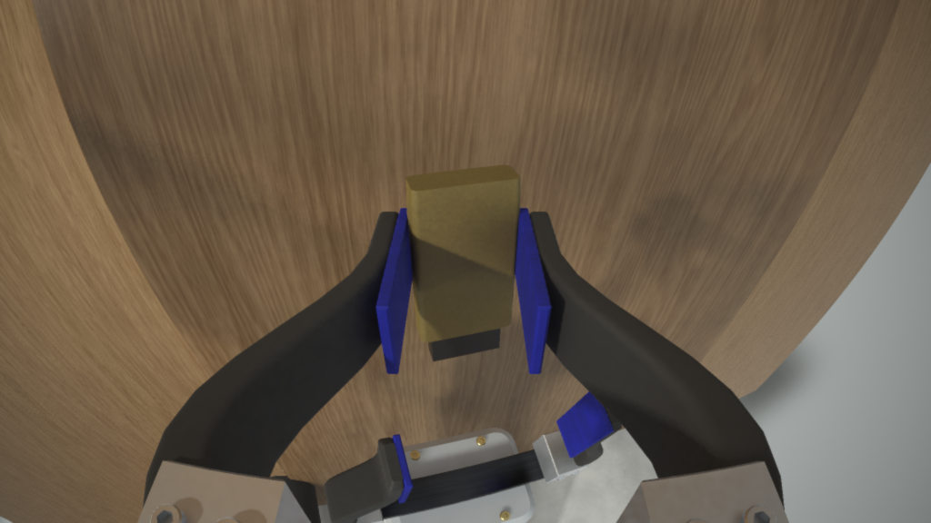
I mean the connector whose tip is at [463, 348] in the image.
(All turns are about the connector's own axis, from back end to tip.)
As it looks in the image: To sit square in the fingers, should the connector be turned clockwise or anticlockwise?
Clockwise
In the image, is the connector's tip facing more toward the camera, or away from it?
Away
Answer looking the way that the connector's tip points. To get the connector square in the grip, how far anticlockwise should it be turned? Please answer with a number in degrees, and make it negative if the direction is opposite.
-16
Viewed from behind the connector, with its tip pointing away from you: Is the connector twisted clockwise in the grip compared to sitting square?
No
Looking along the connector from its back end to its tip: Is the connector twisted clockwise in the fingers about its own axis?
No
